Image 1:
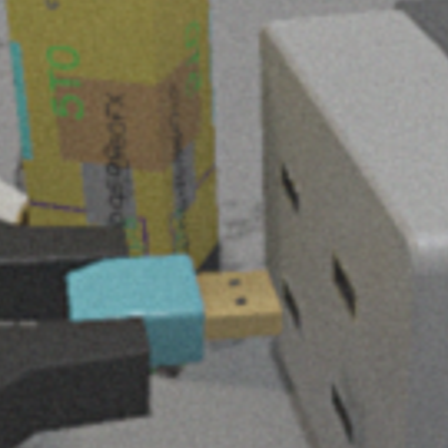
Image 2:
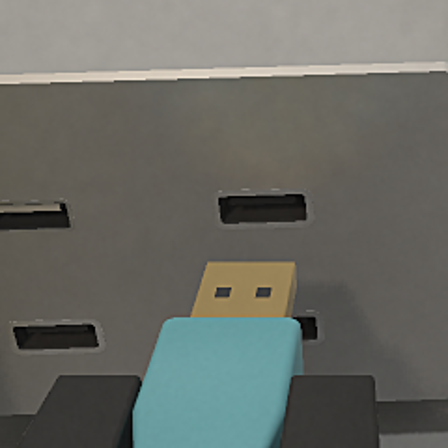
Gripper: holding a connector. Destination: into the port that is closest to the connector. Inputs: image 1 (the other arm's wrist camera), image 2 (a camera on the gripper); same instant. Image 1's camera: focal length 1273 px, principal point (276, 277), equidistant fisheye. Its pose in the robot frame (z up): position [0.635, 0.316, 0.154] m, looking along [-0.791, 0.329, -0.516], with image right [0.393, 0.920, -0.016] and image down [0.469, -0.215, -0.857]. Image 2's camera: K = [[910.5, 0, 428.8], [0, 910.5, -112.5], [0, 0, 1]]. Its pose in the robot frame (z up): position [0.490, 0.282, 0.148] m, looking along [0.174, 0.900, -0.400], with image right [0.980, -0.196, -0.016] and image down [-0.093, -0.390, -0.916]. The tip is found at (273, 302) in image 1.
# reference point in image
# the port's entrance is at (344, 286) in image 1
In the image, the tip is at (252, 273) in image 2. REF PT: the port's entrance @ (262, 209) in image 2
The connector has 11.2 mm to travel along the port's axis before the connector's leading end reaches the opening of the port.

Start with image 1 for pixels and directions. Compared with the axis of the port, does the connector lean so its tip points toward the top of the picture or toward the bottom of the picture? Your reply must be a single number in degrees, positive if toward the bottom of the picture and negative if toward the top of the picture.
4

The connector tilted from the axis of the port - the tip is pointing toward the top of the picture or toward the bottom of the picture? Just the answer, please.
Down

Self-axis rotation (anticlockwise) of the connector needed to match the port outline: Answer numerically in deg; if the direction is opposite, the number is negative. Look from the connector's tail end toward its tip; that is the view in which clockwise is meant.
1

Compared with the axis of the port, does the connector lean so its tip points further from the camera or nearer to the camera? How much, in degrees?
Further, 1°

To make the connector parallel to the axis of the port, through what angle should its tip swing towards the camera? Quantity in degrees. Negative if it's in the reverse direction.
1
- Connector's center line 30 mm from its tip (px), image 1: (77, 315)
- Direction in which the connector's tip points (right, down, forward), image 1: [0.98, -0.07, 0.20]
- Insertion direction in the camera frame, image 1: [0.97, -0.13, 0.19]
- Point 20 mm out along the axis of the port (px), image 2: (241, 322)
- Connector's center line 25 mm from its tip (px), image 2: (211, 440)
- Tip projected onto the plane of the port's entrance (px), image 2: (263, 214)
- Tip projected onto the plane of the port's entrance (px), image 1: (344, 292)

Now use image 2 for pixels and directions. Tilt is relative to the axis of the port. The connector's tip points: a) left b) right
b

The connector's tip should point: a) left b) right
a
